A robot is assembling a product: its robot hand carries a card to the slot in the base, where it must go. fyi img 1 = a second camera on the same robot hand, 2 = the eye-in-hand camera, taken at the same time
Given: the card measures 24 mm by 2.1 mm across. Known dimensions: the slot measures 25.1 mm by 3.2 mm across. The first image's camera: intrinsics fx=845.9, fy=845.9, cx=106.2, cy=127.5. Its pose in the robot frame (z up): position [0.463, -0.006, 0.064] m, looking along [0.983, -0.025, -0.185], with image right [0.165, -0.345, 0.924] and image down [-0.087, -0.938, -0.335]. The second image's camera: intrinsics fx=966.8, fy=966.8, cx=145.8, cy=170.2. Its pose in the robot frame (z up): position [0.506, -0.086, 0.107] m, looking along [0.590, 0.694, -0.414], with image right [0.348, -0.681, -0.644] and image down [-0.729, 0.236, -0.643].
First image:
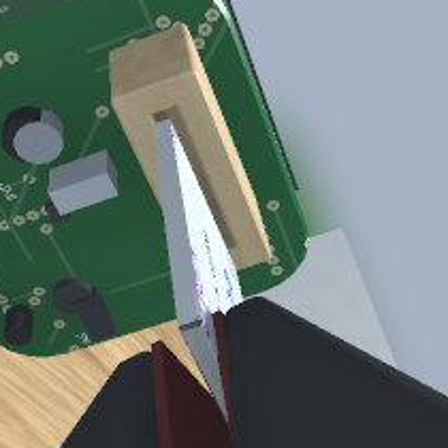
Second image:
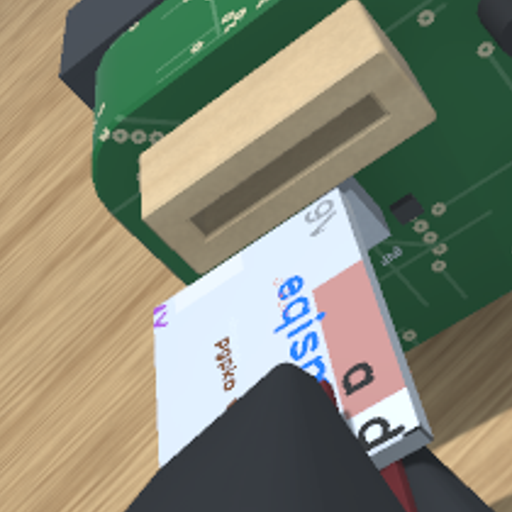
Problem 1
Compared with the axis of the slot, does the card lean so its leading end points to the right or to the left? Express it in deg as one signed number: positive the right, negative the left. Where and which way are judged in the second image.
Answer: 0

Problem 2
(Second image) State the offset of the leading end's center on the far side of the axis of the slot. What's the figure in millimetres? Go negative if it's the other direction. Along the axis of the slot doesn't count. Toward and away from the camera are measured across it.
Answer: 2.1

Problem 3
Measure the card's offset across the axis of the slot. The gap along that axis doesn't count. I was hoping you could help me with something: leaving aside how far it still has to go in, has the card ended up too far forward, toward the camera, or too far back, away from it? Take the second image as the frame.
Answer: back

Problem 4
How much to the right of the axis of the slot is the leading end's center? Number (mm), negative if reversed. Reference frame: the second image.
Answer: -6.0

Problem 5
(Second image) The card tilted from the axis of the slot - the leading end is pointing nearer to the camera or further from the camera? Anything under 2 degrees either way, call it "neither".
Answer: neither
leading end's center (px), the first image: [196, 199]
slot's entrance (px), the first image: [196, 186]
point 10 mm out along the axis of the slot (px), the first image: [205, 232]
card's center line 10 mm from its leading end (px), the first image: [206, 254]
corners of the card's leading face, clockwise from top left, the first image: [152, 123], [169, 117], [235, 267], [219, 272]
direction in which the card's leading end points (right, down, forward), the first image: [-0.02, -0.52, 0.85]
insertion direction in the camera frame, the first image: [-0.02, -0.53, 0.85]
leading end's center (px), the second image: [247, 255]
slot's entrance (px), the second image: [285, 170]
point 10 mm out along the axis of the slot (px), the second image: [298, 220]
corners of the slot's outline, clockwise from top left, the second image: [189, 221], [370, 96], [386, 115], [206, 238]
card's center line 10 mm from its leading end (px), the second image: [258, 318]
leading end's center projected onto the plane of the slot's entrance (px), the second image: [236, 196]
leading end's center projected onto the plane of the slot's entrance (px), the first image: [186, 148]

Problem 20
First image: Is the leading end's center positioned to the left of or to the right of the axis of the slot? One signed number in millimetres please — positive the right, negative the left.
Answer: -0.4

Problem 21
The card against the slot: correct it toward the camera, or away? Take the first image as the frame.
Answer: away

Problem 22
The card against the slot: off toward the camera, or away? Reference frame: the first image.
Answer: toward the camera
